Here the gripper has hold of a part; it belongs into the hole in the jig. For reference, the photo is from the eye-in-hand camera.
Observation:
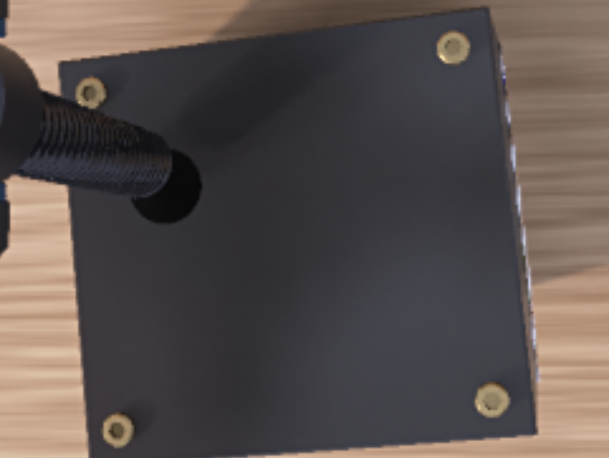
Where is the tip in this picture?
[140, 163]
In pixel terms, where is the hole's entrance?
[165, 186]
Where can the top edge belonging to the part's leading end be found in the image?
[143, 130]
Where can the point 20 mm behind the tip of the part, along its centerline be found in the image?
[73, 145]
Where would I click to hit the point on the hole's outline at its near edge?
[201, 187]
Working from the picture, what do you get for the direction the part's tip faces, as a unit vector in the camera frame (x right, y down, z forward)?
[0.13, 0.15, 0.98]
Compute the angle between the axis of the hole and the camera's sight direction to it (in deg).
22 degrees
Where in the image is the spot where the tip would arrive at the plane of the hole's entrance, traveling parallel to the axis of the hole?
[150, 164]
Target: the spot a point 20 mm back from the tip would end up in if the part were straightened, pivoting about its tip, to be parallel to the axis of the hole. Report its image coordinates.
[73, 160]
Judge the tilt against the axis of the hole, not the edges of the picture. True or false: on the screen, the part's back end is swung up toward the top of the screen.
True
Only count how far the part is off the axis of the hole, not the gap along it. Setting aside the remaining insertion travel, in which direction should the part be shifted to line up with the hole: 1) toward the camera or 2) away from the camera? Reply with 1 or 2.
1
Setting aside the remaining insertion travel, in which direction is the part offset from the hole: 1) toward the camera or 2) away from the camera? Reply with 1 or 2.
2
